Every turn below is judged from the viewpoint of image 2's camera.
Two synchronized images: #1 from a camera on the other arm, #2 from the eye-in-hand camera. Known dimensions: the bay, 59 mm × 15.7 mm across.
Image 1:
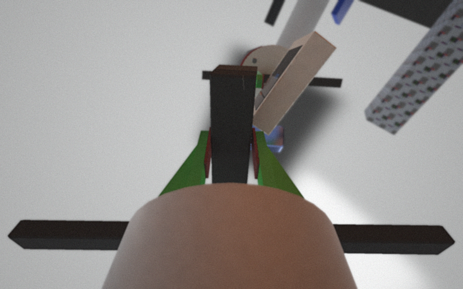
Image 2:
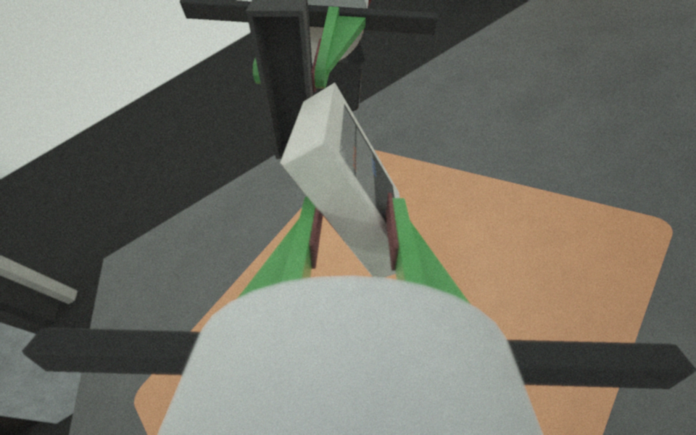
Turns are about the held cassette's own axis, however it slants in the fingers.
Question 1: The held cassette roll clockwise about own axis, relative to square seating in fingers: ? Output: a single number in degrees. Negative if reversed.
-30

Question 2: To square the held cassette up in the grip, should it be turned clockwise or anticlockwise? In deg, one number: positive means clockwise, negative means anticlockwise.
30

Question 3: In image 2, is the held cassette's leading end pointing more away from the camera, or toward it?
away
